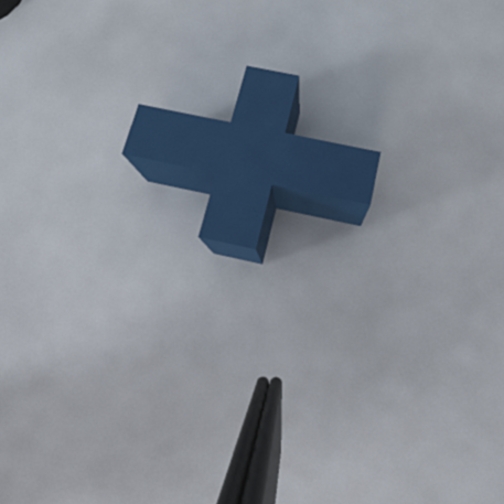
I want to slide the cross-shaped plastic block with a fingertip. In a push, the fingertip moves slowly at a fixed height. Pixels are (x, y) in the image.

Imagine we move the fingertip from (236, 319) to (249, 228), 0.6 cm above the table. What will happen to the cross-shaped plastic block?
It slides along with almost no turn.
